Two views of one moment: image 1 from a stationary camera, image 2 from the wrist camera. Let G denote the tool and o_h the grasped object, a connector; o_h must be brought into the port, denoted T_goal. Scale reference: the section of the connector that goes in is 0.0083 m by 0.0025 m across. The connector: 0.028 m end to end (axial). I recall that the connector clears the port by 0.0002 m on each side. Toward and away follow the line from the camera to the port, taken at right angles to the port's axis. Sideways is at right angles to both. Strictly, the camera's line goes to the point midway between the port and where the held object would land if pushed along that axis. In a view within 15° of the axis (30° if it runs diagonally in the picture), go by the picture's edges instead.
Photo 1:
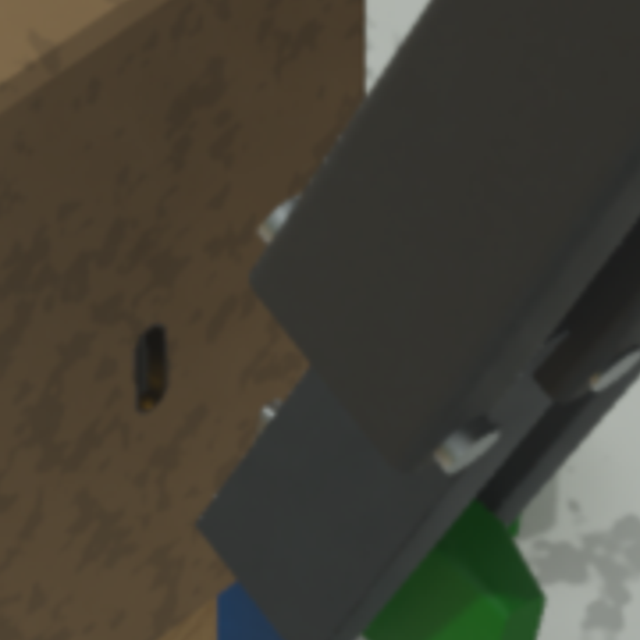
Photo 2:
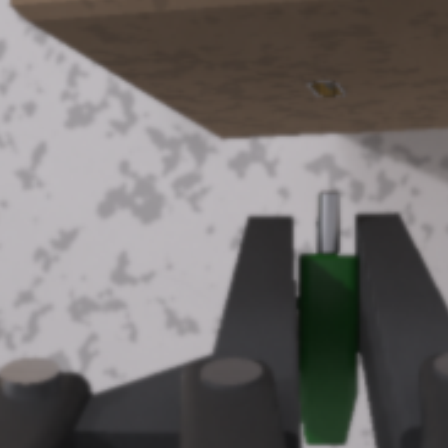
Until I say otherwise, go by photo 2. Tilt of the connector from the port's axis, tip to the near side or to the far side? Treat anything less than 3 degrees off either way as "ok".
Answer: ok
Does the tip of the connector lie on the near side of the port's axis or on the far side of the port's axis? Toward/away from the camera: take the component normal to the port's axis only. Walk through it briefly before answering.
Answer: Photo 2: tip at (328, 193), port at (327, 89)
Photo 1: tip at (262, 439), port at (150, 368)
Let g be the gap along the axis, d the offset away from photo 2's camera, and s the offset to the right in photo 2
s ≈ -0.1 mm
In photo 2 it looks 11.9 mm out along the axis: 0.98 g + 0.2 d = 11.9
In photo 1 it looks -0.6 mm across the axis (down is positive): 0.67 d - 0.74 s = -0.6
Solving: g = 12.3 mm, d = -1.0 mm
Answer: near side
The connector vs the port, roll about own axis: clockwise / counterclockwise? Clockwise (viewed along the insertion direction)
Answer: clockwise
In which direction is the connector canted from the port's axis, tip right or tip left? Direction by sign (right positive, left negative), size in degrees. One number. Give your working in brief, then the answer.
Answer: Tip at (328, 193)
20 mm back along its center line: (325, 368)
If it were straight, that would be at (333, 369)
The difference has a component of 7.4 px left
At about 8.94 px/mm, that's 7.4 / 8.94 = 0.8 mm
Its rear end leans asin(0.8 / 20) = 2° that way, so its tip points right
Answer: 2
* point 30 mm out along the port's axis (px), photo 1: (427, 568)
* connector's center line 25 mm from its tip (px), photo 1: (487, 625)
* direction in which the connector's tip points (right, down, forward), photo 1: [-0.71, -0.52, 0.47]
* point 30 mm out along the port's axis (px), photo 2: (333, 348)
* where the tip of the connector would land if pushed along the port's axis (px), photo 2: (325, 87)
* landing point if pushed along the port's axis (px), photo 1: (150, 358)
